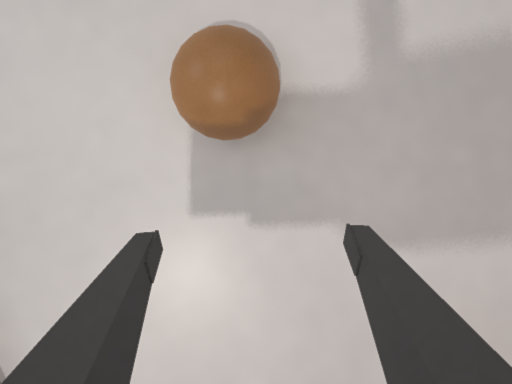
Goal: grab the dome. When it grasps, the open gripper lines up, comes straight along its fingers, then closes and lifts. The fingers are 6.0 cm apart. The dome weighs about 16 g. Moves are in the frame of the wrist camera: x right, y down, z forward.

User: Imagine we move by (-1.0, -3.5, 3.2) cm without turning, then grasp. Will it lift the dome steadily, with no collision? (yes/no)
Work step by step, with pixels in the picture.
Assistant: Open fingertips: (159, 146) and (299, 142)
Their height above the table: 0.6 cm
Way in: clear.
The fingers overlap it by 0.1 cm from their tips.
They only catch its edge, so the first finger pushes it aside.
Answer: no

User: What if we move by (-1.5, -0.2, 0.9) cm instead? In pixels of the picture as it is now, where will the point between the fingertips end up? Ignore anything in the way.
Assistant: (212, 228)

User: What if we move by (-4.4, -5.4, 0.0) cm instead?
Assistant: (119, 72)

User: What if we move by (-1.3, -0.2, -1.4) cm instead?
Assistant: (205, 236)

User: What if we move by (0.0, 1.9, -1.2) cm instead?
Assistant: (252, 308)

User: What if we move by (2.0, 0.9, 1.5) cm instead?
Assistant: (306, 255)
